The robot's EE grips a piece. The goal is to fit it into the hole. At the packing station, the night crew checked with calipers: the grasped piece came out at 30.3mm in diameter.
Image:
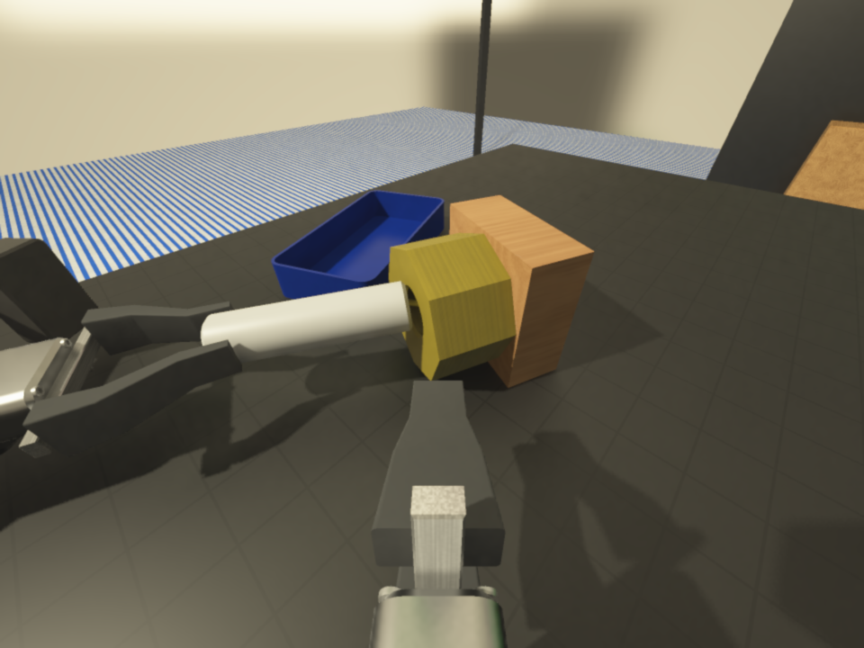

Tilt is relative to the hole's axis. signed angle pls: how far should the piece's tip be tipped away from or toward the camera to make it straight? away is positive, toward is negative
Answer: +12°
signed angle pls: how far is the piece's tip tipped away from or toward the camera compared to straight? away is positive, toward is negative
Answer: -12°
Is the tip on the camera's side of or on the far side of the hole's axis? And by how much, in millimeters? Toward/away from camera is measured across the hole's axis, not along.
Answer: Unclear from this view: probably between 12.0 mm to the camera's side and 1.0 mm to the camera's side. A closer look or another angle would help.
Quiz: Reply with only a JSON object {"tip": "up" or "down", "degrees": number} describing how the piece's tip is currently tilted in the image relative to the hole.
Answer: {"tip": "down", "degrees": 5}
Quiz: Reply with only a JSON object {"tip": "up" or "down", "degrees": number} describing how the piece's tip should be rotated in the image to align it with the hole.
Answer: {"tip": "up", "degrees": 5}
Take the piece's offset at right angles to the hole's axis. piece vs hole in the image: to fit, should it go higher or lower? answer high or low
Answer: low
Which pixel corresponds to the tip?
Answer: (408, 305)
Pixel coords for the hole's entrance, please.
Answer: (412, 312)
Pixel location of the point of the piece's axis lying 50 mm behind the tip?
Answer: (324, 320)
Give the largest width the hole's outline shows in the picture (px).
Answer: 50 px
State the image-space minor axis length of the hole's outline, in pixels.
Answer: 12 px
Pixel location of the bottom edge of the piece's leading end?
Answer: (412, 326)
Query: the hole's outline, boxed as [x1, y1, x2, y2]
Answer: [404, 288, 422, 336]
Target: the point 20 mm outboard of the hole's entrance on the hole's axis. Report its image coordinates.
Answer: (382, 320)
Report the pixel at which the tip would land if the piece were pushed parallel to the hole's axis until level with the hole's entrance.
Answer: (413, 304)
